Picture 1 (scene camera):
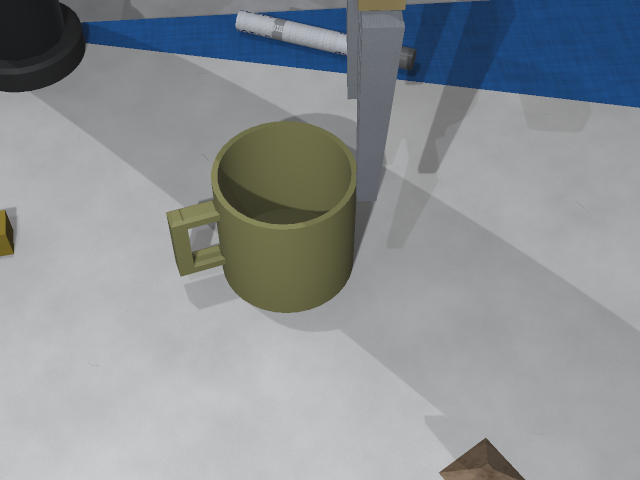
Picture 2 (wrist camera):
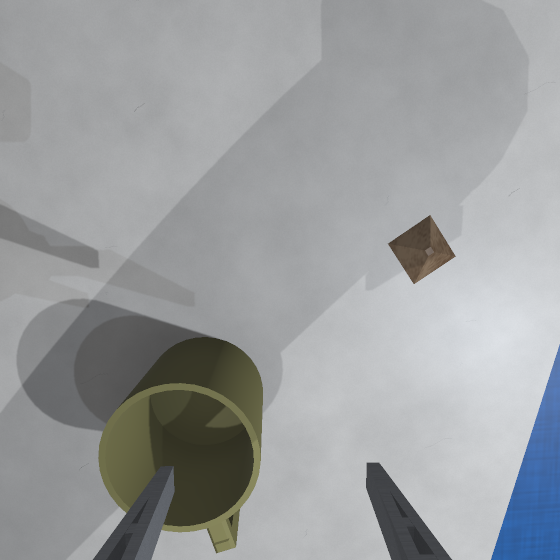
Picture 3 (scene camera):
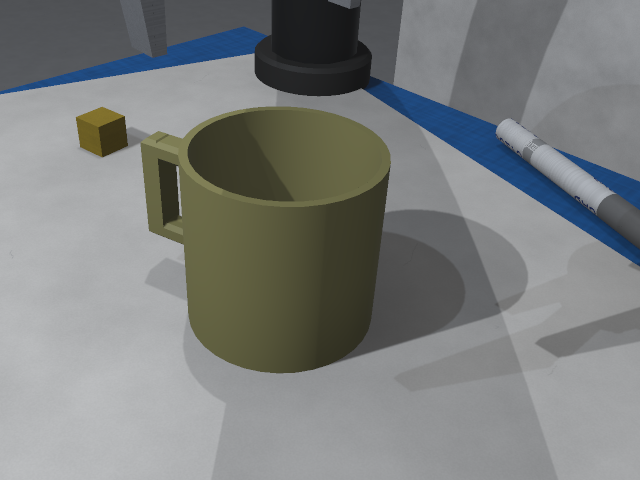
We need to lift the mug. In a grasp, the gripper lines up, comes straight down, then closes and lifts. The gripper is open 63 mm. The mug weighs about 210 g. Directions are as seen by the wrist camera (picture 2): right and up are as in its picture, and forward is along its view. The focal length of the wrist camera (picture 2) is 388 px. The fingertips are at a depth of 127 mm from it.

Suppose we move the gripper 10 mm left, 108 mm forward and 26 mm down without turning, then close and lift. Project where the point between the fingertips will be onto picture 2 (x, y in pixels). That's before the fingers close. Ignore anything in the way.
(258, 430)

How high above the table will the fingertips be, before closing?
46 mm

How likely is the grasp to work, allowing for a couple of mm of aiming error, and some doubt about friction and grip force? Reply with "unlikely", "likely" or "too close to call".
likely

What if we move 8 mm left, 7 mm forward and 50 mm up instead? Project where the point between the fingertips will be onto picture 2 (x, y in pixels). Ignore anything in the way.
(249, 322)

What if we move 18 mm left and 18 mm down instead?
(215, 532)
